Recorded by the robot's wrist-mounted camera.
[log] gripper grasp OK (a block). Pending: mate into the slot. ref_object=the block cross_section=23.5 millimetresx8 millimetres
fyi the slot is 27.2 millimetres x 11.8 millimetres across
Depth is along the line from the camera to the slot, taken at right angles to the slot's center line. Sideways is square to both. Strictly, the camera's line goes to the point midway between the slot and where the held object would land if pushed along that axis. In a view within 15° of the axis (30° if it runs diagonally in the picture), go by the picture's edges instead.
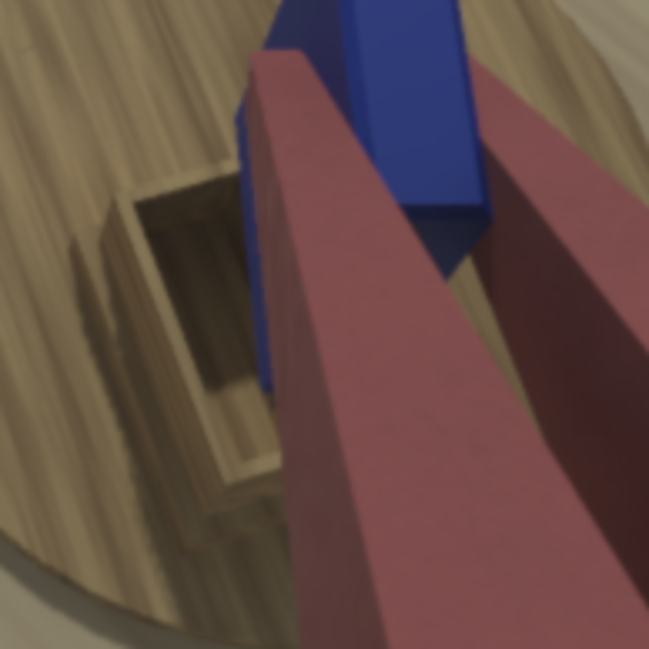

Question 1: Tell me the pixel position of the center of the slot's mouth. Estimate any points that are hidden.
(237, 312)

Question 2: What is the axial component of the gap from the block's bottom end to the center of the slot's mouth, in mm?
32.6 mm

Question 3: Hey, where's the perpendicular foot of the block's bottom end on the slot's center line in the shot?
(300, 195)

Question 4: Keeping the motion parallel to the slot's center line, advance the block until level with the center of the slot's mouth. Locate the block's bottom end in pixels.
(231, 364)

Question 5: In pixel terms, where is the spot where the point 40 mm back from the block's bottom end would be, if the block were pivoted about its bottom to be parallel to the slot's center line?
(408, 54)

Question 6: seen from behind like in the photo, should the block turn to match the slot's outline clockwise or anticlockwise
anticlockwise

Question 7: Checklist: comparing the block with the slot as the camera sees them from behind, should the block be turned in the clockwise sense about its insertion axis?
No

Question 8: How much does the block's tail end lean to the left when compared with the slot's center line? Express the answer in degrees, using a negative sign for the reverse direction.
0

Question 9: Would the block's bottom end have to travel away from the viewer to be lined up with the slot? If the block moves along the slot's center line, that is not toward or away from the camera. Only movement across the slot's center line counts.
yes

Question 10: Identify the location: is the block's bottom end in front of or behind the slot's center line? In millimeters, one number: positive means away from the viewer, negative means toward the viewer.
-4.8

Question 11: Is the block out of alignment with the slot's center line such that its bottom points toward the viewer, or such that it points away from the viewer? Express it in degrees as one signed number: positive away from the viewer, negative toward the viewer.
-1
